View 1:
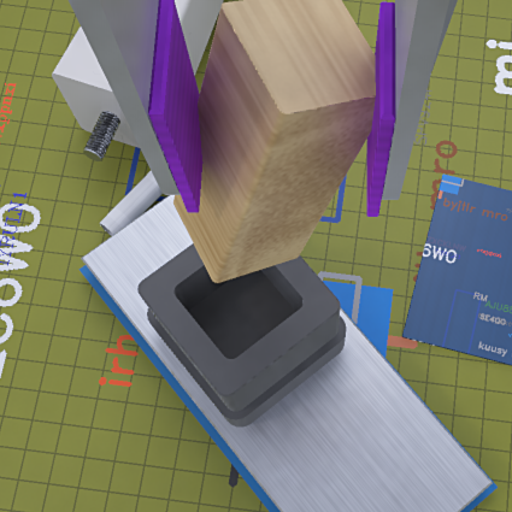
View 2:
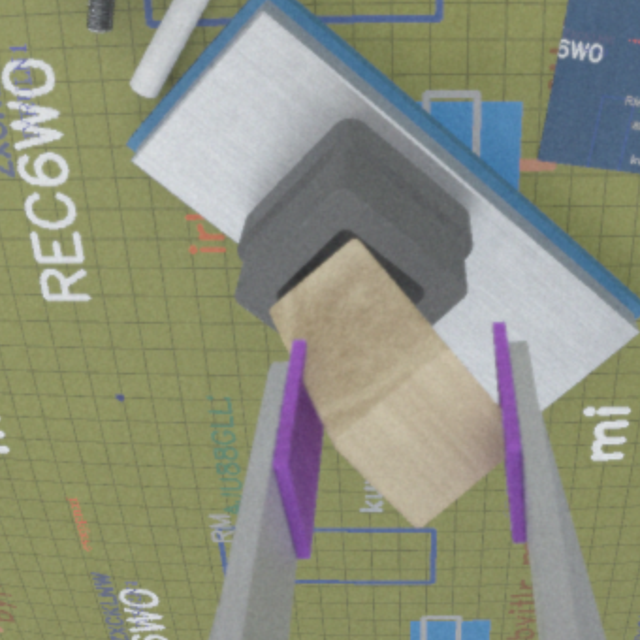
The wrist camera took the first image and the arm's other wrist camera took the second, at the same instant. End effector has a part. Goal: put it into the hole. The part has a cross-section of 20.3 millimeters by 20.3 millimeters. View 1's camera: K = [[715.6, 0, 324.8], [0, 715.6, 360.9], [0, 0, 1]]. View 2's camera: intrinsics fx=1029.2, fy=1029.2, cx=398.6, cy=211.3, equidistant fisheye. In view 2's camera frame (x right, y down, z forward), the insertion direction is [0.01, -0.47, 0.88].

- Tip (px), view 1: [237, 229]
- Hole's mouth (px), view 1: [238, 296]
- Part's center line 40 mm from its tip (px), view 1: [292, 93]
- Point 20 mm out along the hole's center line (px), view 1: [228, 263]
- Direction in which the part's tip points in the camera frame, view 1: [-0.32, 0.38, 0.87]
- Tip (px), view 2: [346, 312]
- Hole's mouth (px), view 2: [350, 294]
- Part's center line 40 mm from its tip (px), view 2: [412, 412]
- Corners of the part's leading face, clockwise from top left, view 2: [267, 310], [355, 236], [421, 314], [337, 385]
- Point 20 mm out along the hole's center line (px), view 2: [345, 354]
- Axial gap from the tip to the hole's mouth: 19 mm
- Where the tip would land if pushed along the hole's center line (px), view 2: [350, 259]
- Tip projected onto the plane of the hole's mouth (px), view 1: [246, 263]

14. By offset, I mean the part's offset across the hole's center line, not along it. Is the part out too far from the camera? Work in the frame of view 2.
No

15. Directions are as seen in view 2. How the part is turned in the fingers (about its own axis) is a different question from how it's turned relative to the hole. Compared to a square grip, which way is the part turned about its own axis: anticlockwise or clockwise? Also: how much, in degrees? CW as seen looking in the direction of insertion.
Anticlockwise, 30°

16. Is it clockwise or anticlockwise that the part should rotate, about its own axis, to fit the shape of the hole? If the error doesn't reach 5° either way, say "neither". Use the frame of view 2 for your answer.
Anticlockwise

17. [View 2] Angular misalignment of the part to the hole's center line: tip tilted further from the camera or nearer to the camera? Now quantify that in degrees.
Further, 13°

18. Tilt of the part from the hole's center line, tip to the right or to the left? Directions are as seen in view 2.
Left

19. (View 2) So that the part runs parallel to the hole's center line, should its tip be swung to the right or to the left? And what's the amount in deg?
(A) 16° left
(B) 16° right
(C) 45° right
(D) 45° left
B
